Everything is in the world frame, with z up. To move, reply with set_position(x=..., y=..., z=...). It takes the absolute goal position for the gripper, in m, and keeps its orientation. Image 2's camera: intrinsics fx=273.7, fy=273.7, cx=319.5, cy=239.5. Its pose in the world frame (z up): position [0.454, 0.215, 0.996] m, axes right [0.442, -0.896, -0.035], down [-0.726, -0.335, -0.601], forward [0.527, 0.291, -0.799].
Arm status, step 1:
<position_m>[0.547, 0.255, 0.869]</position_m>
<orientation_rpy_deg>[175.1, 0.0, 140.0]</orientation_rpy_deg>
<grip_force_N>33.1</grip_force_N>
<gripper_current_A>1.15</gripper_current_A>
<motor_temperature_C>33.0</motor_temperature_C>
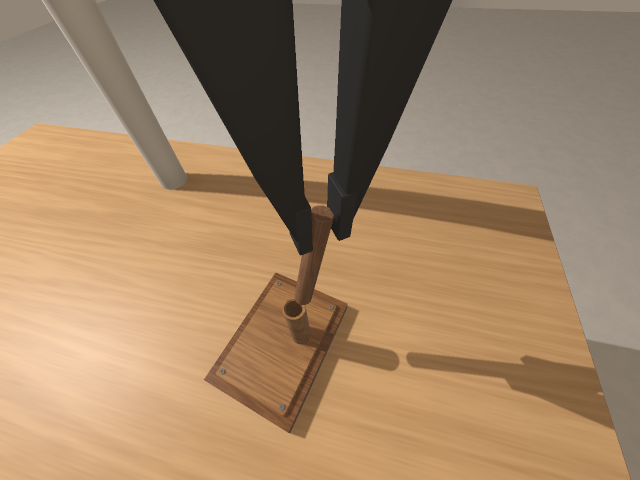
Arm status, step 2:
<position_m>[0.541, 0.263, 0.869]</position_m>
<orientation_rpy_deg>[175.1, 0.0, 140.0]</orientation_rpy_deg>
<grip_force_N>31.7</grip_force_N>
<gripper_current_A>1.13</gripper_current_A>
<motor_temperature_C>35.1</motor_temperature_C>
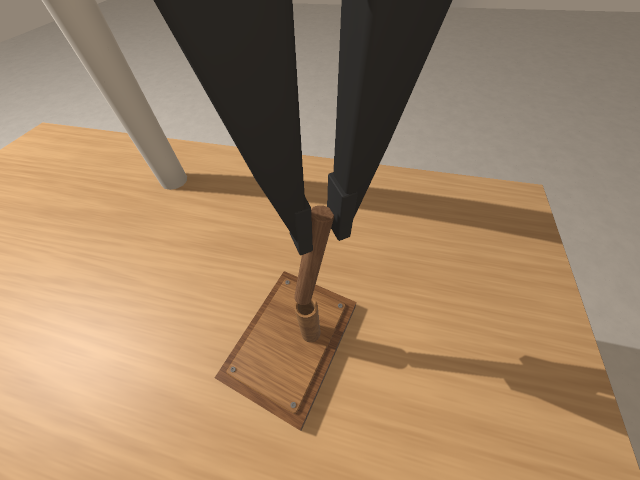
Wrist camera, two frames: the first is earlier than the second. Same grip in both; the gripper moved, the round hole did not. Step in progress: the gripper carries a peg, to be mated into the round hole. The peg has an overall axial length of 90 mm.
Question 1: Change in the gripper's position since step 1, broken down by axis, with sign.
[-0.006, 0.008, 0.000]
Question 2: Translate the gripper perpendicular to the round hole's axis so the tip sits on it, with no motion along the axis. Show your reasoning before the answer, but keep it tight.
Now at [0.541, 0.263, 0.869]
Move by [-0.001, -0.002, 0.000]
x: 0.541 - 0.001 = 0.540
y: 0.263 - 0.002 = 0.261
z: 0.869 + 0.000 = 0.869
Answer: set_position(x=0.540, y=0.261, z=0.869)
